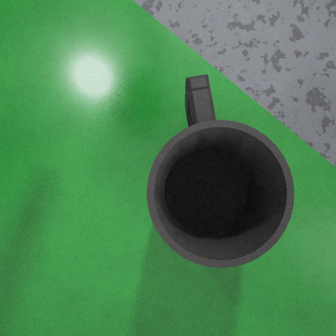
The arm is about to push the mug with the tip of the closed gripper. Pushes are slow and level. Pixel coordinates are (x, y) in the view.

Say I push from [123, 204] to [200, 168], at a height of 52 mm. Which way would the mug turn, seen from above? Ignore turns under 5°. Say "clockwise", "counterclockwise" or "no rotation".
clockwise

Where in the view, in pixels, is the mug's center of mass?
[208, 181]

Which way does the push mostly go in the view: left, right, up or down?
right
